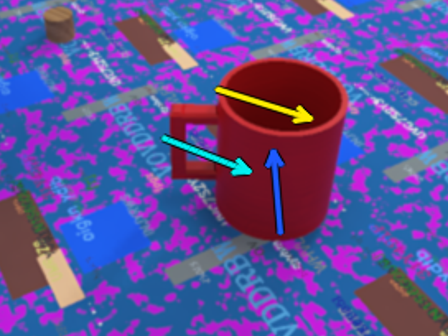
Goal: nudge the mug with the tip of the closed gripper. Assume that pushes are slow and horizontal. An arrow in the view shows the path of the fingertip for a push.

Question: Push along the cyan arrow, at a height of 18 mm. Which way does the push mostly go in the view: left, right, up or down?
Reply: right

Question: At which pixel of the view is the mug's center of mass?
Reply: [266, 156]

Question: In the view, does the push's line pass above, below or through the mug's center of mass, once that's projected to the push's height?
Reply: Through it

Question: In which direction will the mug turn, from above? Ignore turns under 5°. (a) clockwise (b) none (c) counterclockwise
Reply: b
